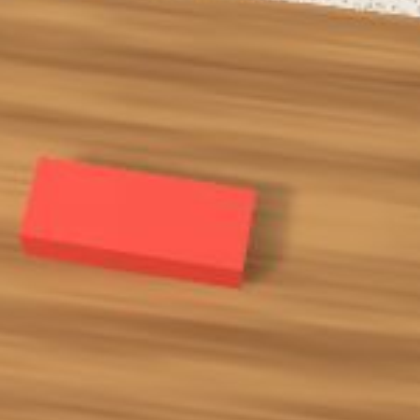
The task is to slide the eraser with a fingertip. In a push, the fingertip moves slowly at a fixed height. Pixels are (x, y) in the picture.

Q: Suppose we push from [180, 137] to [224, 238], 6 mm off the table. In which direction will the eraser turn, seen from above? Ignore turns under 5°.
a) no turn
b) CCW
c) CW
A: c
